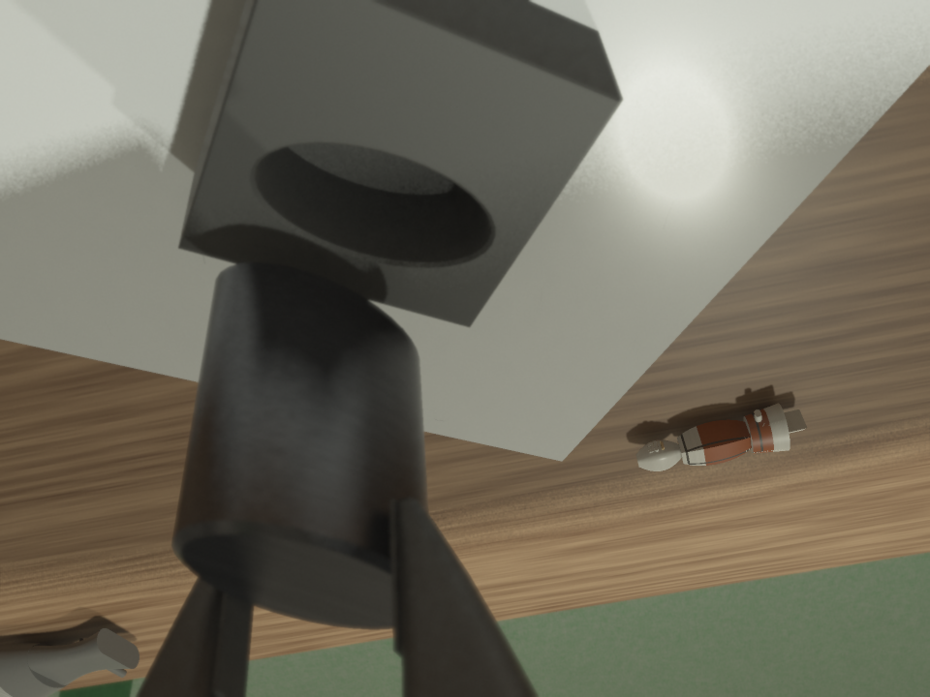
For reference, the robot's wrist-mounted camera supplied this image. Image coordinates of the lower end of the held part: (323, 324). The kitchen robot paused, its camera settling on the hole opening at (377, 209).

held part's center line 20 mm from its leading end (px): (319, 417)
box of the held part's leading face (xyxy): [223, 262, 412, 378]
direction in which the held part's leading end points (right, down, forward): [-0.08, -0.74, 0.67]
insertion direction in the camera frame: [-0.08, -0.74, 0.67]
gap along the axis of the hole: 10.0 mm
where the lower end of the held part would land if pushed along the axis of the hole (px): (325, 284)
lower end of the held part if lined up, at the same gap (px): (378, 249)
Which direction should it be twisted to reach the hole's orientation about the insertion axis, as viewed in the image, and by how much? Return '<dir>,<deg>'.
counterclockwise,20
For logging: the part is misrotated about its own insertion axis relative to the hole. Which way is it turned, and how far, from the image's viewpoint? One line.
clockwise 20 degrees
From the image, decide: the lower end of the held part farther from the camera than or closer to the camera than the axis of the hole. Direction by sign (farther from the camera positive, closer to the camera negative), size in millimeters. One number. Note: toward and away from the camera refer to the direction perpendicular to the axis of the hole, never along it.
17.5
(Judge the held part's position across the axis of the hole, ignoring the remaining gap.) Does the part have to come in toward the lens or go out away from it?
in
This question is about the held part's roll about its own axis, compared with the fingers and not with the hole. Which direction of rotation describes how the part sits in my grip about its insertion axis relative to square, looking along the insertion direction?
Counterclockwise
